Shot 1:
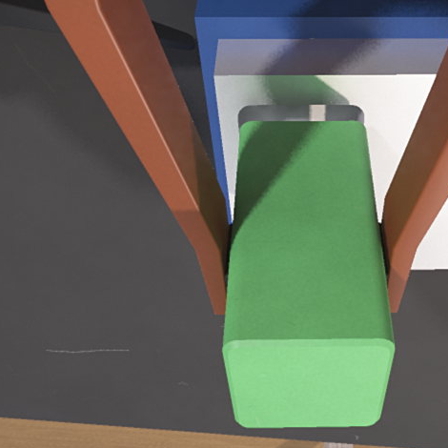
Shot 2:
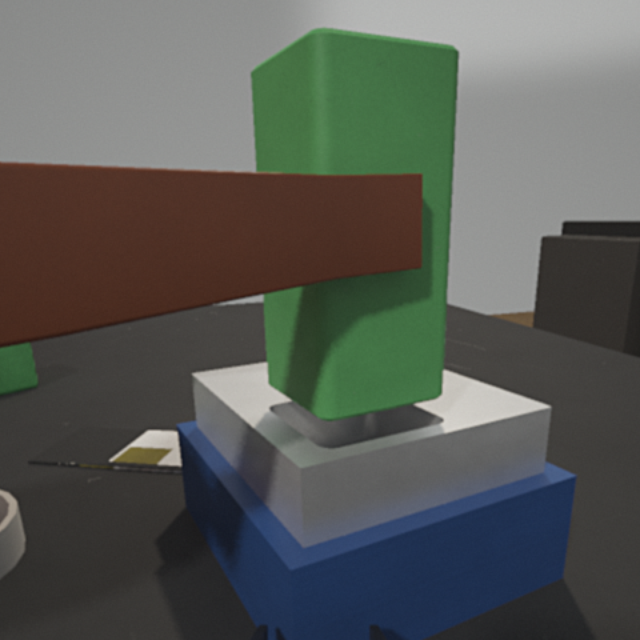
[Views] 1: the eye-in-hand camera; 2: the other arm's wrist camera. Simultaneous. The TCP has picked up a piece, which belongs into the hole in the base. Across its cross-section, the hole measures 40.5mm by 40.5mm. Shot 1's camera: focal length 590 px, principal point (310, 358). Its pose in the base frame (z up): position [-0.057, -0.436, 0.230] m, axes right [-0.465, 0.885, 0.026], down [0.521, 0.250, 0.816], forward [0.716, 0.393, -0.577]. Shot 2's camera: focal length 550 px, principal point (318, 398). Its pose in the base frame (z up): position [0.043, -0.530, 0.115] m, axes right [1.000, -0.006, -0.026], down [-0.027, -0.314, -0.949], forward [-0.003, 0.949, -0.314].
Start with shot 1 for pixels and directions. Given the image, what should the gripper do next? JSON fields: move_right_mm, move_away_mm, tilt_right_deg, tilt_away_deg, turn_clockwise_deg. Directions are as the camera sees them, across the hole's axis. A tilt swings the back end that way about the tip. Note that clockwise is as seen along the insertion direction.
{"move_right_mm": -0.5, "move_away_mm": 0.0, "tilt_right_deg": 0, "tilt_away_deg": 0, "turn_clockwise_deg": 0}
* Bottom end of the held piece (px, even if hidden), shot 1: (303, 172)
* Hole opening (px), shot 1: (301, 160)
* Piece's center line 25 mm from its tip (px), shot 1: (304, 223)
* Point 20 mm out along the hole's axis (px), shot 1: (302, 199)
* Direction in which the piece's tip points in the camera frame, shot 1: [-0.02, -0.82, 0.58]
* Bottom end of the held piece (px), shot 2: (351, 391)
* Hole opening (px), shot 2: (352, 413)
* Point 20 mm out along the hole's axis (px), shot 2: (352, 347)
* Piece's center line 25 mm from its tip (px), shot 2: (351, 306)
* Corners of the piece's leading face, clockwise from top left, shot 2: (269, 385), (370, 368), (442, 398), (325, 422)
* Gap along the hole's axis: 6.7 mm
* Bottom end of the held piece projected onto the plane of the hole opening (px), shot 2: (351, 412)
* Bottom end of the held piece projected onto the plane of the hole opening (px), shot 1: (302, 160)
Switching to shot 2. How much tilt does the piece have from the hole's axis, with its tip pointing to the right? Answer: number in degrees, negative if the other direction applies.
-0.1
